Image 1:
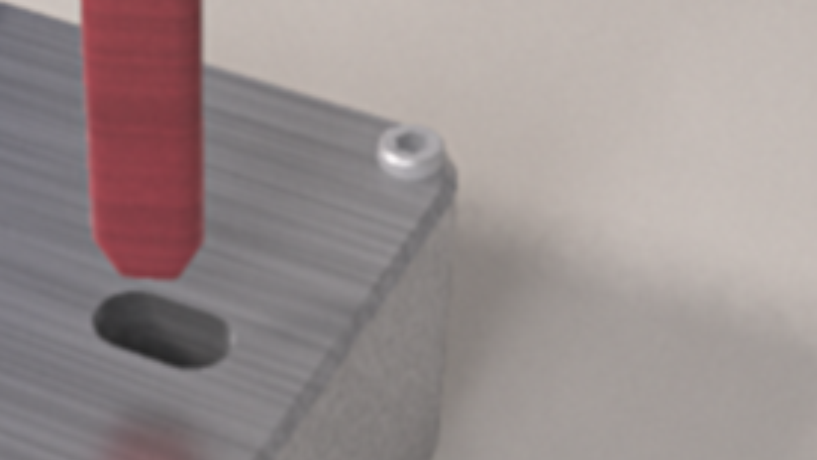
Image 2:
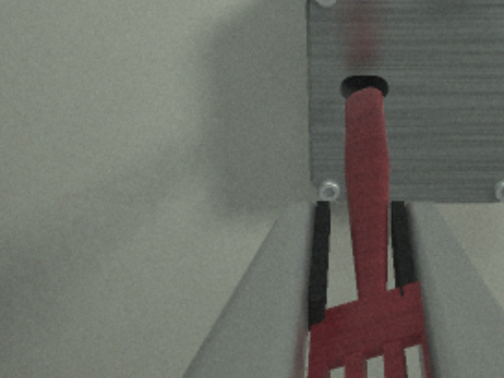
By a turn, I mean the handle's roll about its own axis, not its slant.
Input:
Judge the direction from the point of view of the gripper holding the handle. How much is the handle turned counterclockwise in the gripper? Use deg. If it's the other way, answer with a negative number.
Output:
20

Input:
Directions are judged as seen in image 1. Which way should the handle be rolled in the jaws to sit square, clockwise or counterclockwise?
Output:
Clockwise

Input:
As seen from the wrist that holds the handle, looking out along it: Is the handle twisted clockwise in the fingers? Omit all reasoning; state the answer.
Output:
No

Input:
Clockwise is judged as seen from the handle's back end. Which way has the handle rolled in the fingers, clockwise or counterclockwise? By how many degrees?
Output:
Counterclockwise, 20°
